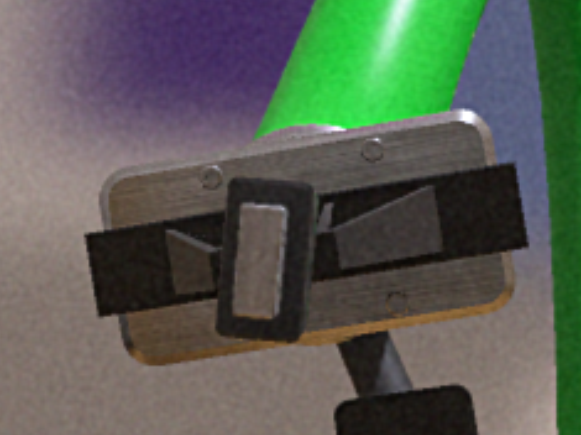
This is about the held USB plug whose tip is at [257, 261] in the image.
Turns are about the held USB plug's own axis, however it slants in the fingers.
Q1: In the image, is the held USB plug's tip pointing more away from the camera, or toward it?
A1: Toward

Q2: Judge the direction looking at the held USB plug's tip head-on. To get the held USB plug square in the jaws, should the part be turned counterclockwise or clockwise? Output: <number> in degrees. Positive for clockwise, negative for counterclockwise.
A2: -14
